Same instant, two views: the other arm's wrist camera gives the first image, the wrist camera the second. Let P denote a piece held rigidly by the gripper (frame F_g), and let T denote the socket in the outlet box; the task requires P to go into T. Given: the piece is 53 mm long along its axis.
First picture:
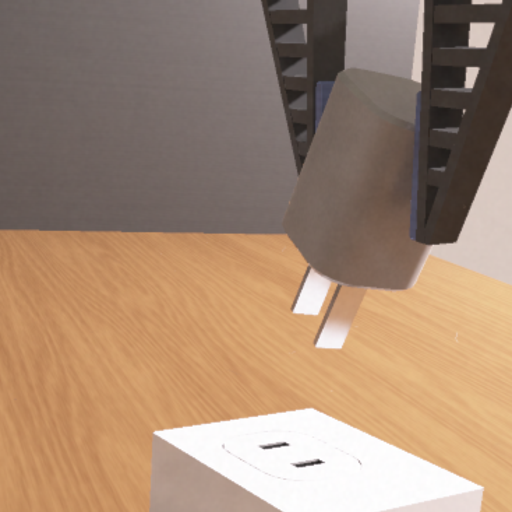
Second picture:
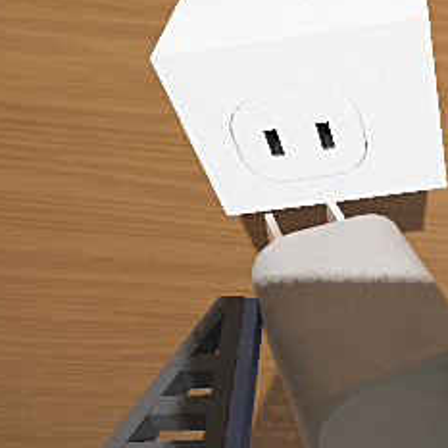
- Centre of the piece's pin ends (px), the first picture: (314, 329)
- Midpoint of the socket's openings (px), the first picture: (290, 454)
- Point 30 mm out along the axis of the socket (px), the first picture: (301, 324)
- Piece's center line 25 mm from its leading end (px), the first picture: (357, 229)
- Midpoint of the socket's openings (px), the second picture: (299, 139)
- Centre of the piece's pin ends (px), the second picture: (300, 218)
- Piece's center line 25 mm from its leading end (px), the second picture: (341, 297)
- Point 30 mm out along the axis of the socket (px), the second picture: (288, 226)
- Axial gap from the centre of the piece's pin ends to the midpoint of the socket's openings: 29 mm
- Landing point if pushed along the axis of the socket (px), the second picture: (310, 133)
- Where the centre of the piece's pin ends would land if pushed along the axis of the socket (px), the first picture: (303, 457)
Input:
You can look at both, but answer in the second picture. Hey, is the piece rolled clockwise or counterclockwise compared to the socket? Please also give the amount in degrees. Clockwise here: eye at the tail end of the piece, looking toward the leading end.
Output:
10° clockwise
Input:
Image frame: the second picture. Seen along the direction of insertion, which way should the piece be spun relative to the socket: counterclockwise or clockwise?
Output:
It should be spun counterclockwise.
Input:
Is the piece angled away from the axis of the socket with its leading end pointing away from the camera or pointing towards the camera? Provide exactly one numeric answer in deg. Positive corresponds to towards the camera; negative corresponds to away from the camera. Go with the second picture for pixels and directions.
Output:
-11
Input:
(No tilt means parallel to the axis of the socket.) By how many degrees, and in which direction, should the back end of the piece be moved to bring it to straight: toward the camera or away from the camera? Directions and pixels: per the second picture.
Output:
11°, away from the camera
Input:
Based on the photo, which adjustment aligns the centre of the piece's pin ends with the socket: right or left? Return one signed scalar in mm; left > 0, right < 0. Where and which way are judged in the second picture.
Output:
+2
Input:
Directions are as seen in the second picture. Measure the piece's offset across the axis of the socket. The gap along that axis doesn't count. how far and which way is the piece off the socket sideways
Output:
2 mm right
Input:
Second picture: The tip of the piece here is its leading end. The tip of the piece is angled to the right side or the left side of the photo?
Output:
It is angled to the left side.
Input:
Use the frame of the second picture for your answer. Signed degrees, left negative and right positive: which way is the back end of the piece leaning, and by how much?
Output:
+20°
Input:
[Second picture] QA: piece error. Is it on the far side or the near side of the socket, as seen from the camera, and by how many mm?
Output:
Near side, 2 mm
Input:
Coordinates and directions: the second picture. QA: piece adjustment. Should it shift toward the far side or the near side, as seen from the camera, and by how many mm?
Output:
Far side, 2 mm
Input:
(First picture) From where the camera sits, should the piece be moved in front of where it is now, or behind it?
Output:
behind
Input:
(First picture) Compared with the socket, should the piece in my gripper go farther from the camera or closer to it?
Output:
It should go farther from the camera.
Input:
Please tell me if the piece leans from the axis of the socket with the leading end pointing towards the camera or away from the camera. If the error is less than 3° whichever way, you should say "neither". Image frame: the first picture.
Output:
Away
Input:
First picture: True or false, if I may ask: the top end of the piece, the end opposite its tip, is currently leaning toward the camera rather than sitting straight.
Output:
True
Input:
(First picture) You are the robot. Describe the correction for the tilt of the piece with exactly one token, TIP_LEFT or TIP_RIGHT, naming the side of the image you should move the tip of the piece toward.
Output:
TIP_RIGHT
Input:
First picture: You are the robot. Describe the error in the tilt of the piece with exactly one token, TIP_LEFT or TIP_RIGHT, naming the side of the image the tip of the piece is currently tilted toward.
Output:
TIP_LEFT
